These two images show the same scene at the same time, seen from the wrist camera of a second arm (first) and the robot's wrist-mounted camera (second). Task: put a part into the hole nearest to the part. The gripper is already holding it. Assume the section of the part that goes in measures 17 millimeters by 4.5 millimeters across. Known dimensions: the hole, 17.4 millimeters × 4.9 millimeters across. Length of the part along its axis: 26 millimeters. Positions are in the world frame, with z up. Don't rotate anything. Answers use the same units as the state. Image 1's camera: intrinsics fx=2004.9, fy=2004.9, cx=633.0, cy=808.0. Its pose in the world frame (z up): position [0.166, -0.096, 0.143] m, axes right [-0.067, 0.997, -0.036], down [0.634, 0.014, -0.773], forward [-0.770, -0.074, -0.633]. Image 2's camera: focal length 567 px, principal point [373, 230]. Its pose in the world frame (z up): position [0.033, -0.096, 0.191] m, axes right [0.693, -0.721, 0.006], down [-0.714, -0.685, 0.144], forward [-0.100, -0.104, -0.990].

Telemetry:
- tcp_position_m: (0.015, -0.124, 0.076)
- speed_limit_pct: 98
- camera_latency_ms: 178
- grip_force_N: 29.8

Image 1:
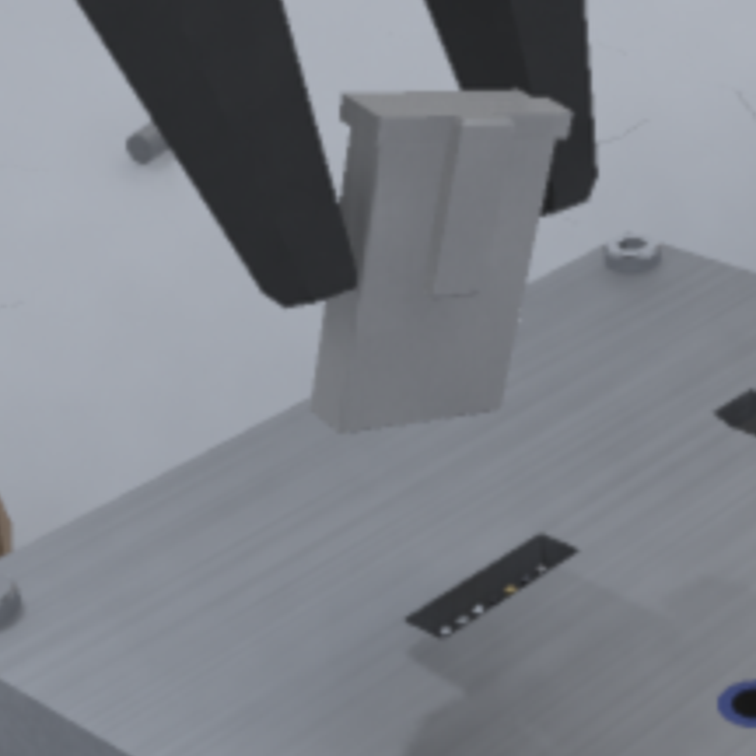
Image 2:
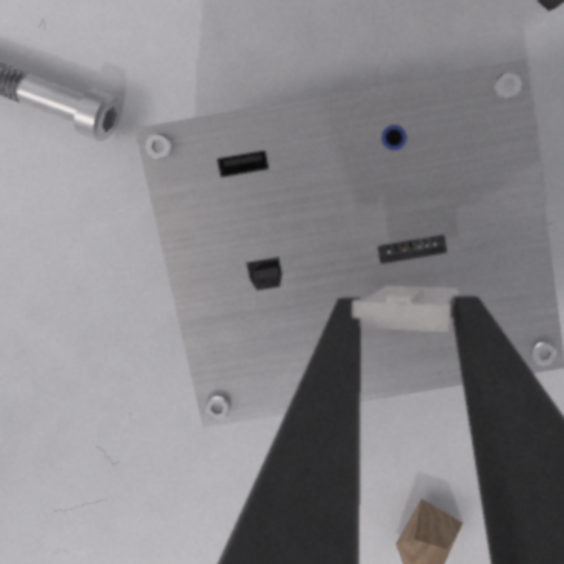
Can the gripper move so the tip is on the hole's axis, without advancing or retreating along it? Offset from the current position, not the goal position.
(0.005, 0.007, 0.000)
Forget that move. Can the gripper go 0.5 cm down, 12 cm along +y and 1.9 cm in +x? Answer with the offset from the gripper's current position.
(0.019, 0.120, -0.005)
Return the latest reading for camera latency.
178 ms
